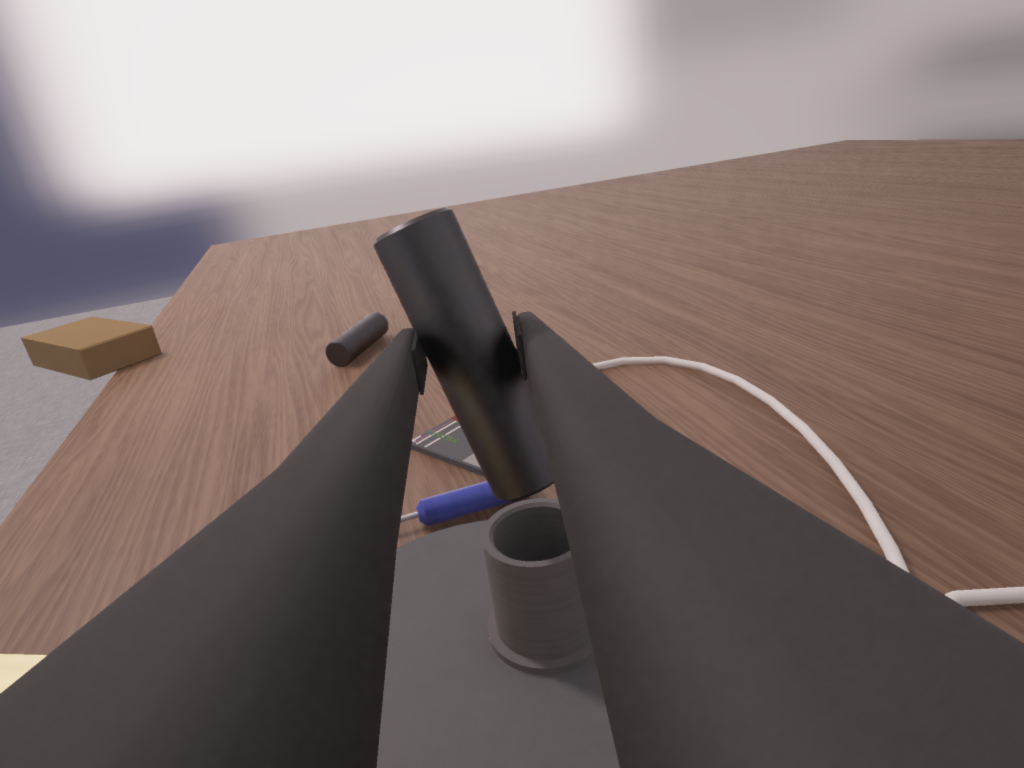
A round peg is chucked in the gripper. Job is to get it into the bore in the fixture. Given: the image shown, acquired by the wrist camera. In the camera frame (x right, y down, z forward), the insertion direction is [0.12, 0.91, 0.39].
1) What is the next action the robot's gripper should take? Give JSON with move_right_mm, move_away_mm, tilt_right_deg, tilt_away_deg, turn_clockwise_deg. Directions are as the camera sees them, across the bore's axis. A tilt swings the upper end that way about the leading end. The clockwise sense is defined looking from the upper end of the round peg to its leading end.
{"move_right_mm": -0.3, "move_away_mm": 0.0, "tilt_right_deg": 17, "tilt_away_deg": -11, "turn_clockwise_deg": 0}
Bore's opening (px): [536, 529]
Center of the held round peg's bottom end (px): [532, 481]
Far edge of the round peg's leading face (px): [532, 468]
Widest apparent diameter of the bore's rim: 89 px
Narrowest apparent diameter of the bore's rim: 54 px

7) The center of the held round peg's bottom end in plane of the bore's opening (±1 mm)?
No
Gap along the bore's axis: 11.3 mm
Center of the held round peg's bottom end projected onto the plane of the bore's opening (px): [538, 529]
